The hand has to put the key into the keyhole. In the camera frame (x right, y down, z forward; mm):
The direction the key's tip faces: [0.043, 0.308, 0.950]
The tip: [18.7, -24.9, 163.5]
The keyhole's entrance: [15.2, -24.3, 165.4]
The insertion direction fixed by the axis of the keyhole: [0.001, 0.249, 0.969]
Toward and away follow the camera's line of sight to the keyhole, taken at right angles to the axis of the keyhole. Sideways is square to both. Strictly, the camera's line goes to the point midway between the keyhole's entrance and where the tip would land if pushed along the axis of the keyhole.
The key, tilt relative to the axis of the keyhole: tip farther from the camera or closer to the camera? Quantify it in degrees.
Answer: 3° closer
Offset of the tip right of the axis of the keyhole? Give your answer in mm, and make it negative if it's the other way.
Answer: 3
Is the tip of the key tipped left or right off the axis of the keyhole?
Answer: Right
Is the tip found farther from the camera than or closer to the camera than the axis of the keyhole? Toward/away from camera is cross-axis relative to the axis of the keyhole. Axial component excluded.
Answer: Farther
